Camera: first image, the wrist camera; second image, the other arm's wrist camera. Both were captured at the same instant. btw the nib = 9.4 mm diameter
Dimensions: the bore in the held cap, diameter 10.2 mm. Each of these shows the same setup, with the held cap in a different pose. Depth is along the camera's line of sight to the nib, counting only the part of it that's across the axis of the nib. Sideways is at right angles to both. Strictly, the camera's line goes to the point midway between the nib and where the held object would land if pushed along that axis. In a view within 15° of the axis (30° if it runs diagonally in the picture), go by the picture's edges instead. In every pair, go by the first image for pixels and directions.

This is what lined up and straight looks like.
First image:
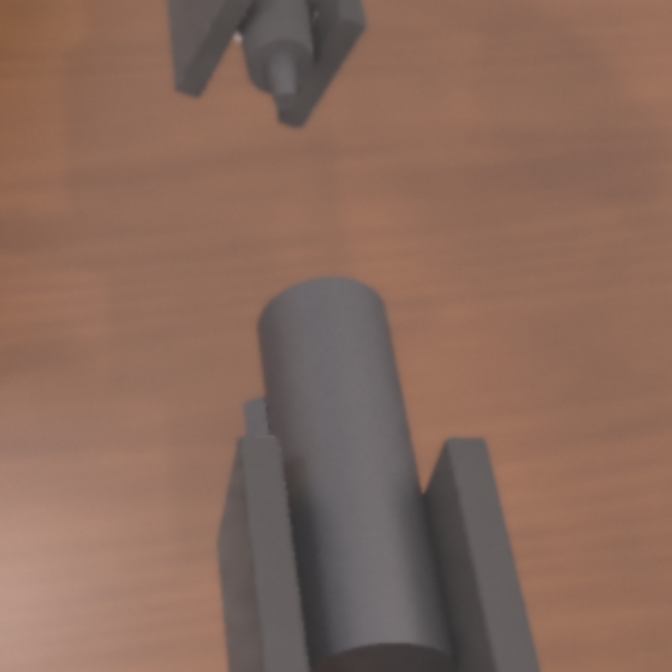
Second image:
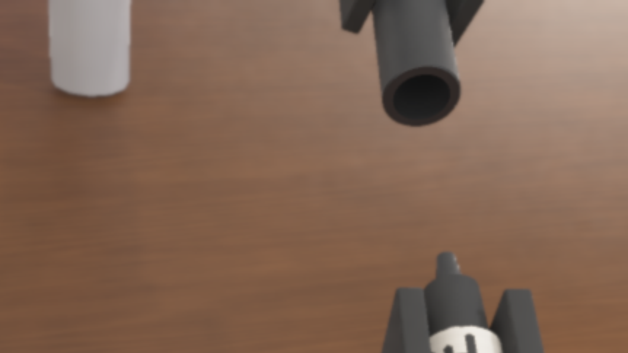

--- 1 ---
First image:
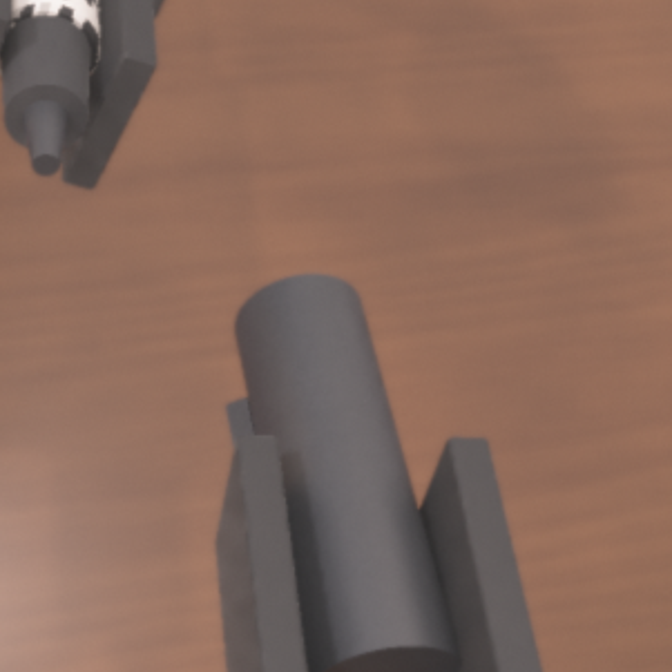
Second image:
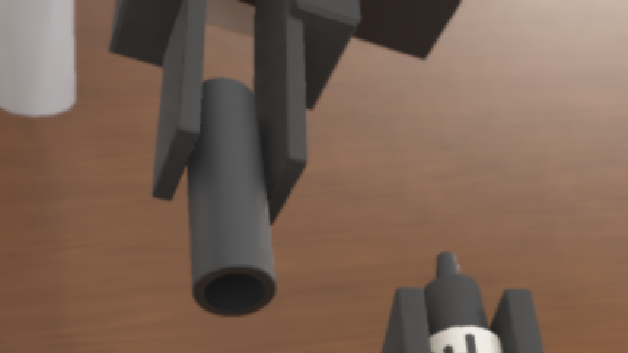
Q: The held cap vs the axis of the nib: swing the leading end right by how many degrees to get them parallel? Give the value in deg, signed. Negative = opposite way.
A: 4.2

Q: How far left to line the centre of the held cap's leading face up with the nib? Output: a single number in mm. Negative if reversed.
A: 24
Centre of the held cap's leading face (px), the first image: [297, 317]
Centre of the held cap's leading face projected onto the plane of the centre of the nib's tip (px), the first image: [296, 312]

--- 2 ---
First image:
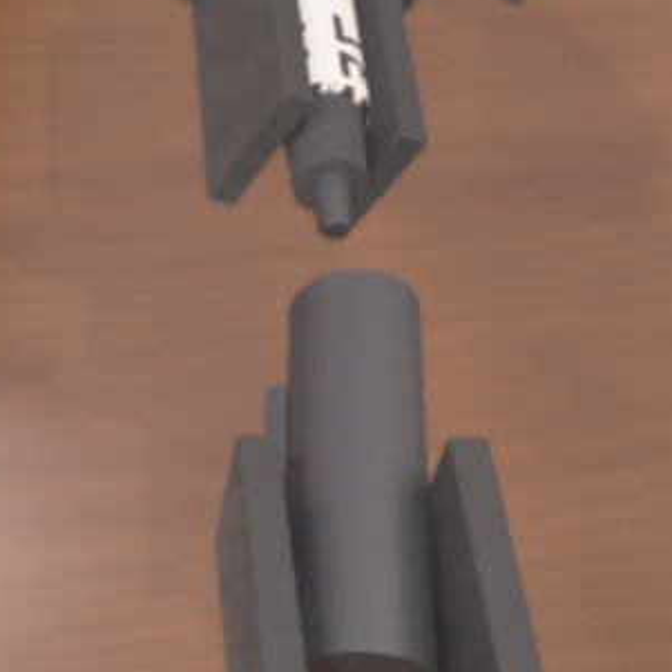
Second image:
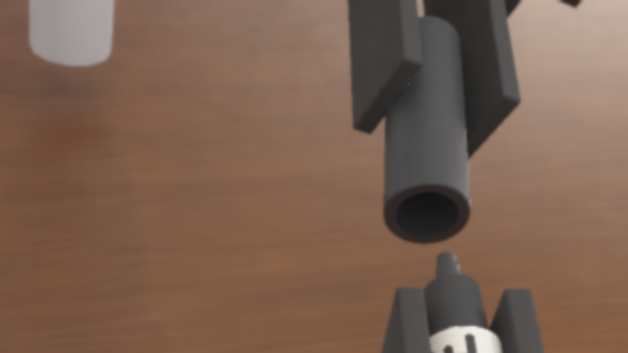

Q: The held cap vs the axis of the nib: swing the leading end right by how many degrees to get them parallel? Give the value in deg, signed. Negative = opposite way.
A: -5.5

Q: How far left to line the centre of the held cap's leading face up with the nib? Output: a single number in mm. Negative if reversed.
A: 1
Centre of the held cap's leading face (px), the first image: [353, 311]
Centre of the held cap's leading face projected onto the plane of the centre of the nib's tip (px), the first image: [343, 242]

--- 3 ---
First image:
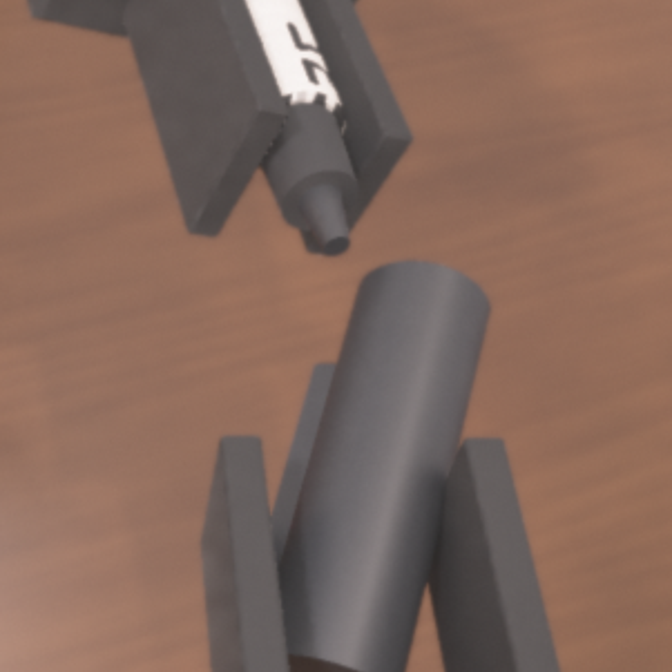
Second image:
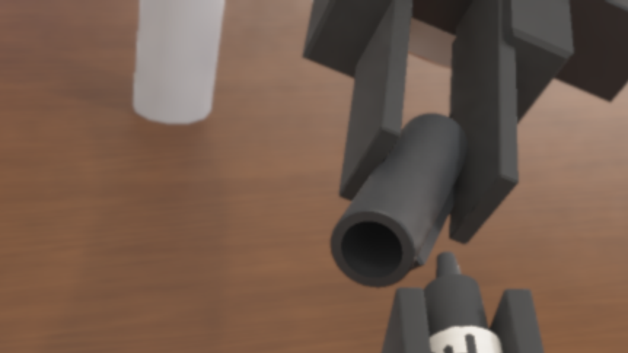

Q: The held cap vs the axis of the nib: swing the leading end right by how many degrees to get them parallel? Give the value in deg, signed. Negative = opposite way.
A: -29.0

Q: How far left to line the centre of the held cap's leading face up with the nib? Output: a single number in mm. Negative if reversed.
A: 6
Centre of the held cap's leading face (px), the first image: [423, 300]
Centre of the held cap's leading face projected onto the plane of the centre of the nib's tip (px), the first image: [413, 277]
